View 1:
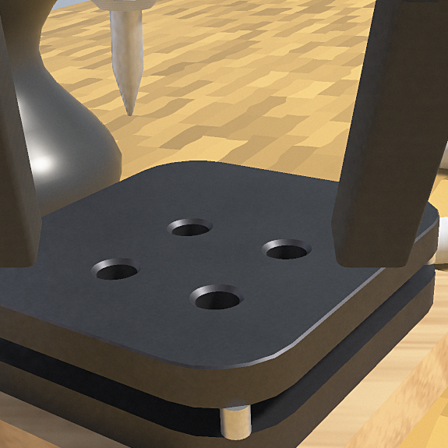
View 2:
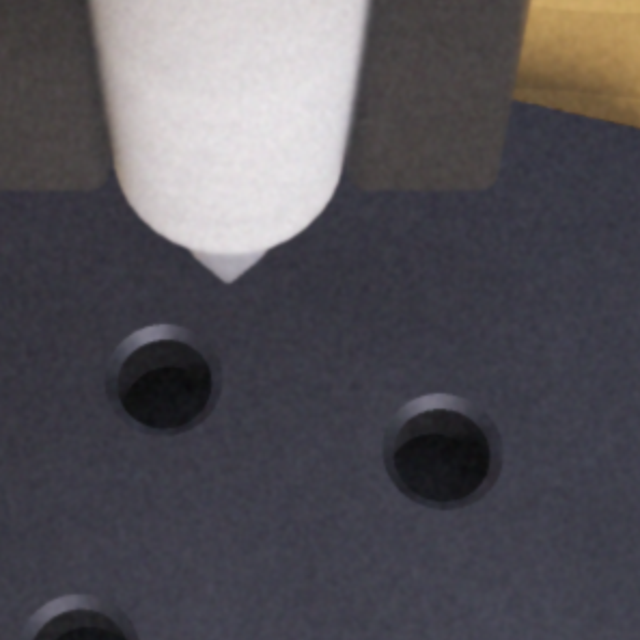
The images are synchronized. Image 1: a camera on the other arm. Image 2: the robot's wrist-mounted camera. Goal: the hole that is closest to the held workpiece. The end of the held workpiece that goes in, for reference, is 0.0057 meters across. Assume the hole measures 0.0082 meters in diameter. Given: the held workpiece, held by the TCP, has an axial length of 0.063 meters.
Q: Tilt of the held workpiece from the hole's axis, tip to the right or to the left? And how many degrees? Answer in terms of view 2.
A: left, 1°
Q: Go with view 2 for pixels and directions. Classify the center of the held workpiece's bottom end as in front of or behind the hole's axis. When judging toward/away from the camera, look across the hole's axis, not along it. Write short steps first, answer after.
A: View 2: tip at [228, 276], hole at [163, 379]
View 1: tip at [130, 115], hole at [116, 268]
Let g be the gap along the axis, d the offset away from view 2's camera, and s the offset to the right in view 2
s ≈ 5.8 mm
In view 2 it looks 6.3 mm out along the axis: 0.35 g + 0.94 d - 0.05 s = 6.3
In view 1 it looks 28.3 mm out along the axis: 0.91 g + 0.16 d + 0.38 s = 28.3
Solving: g = 29.4 mm, d = -3.9 mm
Answer: in front
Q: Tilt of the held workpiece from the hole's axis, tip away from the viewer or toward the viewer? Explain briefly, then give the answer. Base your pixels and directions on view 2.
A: Tip at [228, 276]
30 mm back along its center line: [228, 76]
If it were straight, that would be at [216, 53]
The difference has a component of 24.6 px toward the viewer
At about 16.16 px/mm, that's 24.6 / 16.16 = 1.5 mm
Its back end leans asin(1.5 / 30) = 3° that way, so its tip points away from the viewer
Answer: away
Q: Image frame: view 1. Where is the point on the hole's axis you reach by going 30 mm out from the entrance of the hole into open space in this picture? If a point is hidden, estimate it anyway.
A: [99, 119]
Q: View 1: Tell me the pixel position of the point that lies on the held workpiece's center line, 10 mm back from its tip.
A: [127, 60]
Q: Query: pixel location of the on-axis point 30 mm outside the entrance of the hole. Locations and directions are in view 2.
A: [140, 231]
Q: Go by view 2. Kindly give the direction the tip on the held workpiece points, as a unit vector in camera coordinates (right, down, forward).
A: [0.00, 0.37, 0.93]
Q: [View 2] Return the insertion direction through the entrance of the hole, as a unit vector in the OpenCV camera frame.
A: [0.02, 0.41, 0.91]
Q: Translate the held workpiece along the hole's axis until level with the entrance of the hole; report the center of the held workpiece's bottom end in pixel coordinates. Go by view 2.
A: [235, 414]
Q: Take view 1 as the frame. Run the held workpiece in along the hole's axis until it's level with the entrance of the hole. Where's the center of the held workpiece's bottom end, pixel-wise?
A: [143, 257]
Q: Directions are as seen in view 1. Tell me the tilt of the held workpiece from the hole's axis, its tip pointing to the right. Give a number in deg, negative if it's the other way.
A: -3
